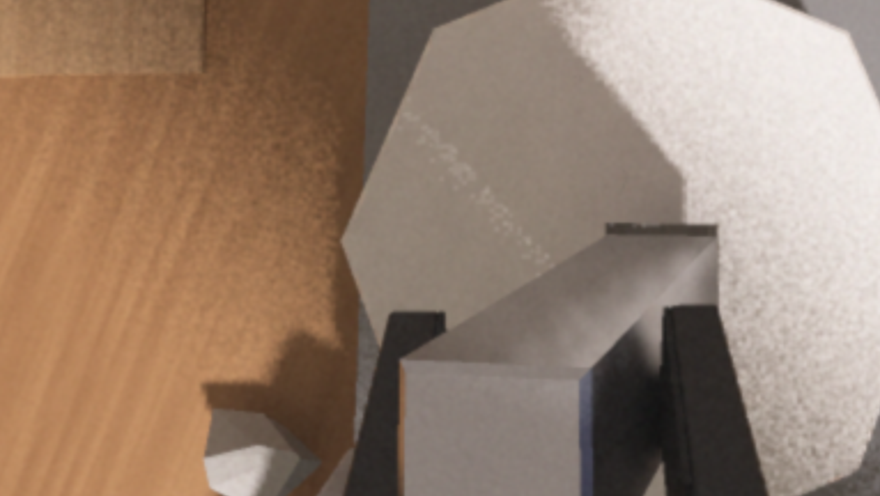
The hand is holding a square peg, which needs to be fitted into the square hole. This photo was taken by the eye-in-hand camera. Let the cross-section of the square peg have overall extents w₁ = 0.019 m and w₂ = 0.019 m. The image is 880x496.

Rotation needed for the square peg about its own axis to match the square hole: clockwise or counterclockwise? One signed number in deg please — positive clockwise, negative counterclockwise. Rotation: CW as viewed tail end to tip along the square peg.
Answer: 1
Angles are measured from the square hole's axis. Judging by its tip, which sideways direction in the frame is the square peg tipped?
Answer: Right
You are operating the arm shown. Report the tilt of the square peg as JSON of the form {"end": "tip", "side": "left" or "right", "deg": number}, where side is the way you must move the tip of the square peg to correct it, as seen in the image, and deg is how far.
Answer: {"end": "tip", "side": "left", "deg": 12}
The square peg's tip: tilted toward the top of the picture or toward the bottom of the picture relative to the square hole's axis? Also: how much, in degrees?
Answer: 1 degree down
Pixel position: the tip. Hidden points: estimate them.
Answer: (663, 292)
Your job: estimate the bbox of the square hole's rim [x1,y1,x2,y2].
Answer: [604, 223, 718, 341]
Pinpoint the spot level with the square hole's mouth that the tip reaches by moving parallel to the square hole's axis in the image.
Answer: (661, 281)
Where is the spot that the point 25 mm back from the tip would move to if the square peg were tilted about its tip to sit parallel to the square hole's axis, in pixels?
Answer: (670, 327)
